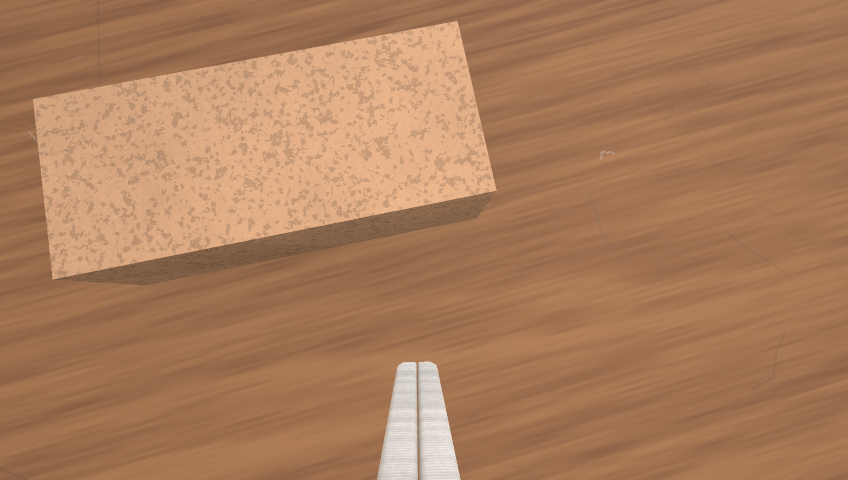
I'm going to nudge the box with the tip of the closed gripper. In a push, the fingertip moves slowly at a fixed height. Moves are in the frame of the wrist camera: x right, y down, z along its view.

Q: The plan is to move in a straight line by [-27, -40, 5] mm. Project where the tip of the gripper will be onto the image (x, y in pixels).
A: [291, 185]

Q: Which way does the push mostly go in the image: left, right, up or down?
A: up

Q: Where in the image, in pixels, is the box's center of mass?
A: [285, 166]

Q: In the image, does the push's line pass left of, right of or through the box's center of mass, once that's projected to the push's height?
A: Through it

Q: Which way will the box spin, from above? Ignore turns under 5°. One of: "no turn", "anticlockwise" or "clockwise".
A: no turn
